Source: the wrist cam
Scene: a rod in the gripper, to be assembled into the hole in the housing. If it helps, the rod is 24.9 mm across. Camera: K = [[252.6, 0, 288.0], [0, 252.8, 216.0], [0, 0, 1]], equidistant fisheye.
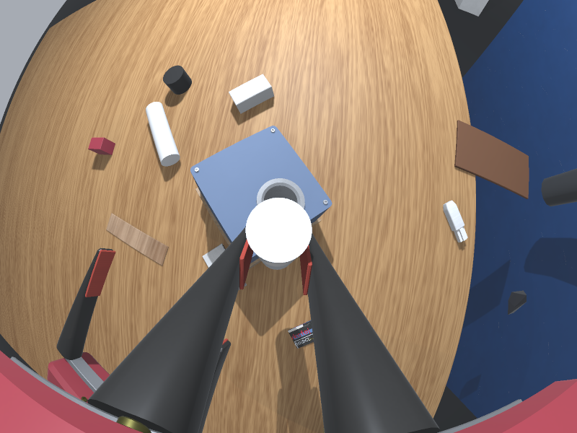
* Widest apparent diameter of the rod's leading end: 34 px
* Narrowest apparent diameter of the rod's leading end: 34 px
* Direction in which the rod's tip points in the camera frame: [-0.05, 0.24, 0.97]
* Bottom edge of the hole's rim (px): (280, 217)
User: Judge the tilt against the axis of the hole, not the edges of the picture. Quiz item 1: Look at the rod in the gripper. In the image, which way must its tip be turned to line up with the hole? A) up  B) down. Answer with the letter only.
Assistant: B
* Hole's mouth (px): (281, 200)
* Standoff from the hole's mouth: 13.8 mm
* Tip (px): (276, 252)
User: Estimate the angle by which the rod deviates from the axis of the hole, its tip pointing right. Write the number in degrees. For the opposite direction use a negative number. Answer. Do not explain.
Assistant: 6
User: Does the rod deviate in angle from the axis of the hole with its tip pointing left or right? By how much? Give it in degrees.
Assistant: Right, 6°
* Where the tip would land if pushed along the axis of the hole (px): (274, 254)
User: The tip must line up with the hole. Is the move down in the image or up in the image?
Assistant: Up
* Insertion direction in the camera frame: [-0.16, 0.26, 0.95]
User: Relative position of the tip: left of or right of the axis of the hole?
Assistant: Left
